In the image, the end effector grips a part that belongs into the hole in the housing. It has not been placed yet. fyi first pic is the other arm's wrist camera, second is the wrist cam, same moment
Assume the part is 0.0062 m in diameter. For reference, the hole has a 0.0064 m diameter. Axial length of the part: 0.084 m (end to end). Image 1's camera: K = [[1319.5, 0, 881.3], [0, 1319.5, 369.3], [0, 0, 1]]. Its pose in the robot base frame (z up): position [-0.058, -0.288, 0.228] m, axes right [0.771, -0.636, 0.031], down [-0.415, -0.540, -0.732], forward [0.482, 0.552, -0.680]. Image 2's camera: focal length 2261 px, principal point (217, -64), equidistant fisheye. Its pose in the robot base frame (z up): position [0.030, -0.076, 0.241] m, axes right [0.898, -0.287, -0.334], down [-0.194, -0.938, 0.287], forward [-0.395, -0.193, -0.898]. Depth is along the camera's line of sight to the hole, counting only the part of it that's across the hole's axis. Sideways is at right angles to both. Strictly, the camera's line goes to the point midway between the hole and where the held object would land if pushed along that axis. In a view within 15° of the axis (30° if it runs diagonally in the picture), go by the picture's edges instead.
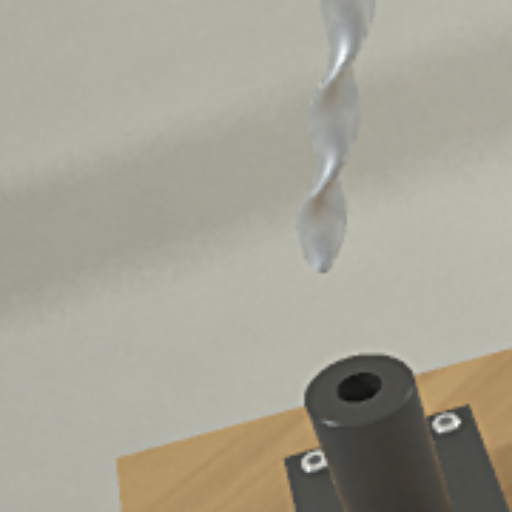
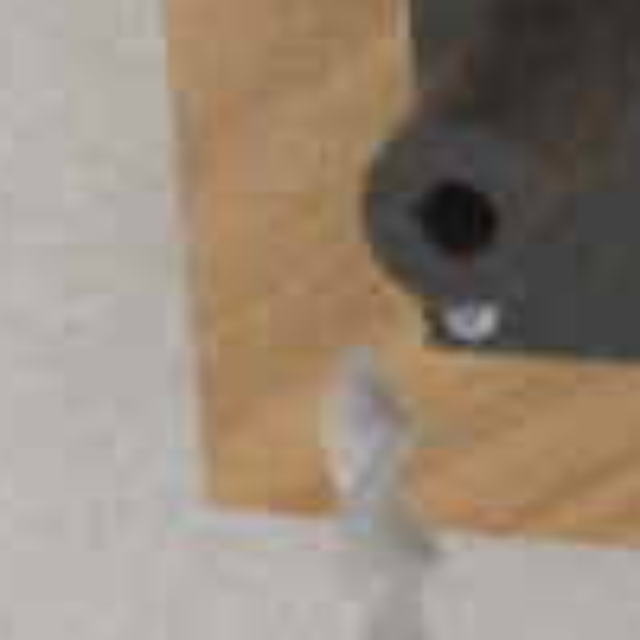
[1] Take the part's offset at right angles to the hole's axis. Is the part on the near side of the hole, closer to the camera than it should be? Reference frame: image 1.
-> Yes
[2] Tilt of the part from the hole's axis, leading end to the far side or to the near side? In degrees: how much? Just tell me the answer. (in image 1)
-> Near side, 1°
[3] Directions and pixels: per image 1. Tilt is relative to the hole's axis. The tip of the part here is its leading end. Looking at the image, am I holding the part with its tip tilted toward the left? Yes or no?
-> Yes
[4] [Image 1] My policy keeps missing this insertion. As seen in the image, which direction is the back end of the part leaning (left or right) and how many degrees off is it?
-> Right, 20 degrees
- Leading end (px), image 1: (316, 260)
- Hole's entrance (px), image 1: (359, 387)
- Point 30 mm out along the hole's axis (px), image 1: (305, 222)
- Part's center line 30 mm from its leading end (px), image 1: (341, 54)
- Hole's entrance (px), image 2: (457, 219)
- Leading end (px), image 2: (366, 386)
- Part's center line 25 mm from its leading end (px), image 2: (393, 583)
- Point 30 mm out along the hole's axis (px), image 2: (342, 408)
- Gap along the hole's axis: 24.6 mm
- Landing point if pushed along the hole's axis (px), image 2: (457, 234)
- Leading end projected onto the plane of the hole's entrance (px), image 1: (360, 392)
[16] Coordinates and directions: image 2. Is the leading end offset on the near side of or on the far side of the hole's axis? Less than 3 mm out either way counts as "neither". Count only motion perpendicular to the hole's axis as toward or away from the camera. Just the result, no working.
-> neither
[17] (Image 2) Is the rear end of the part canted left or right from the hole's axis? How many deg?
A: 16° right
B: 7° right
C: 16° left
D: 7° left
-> A
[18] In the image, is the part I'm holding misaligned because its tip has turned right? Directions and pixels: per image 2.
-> No
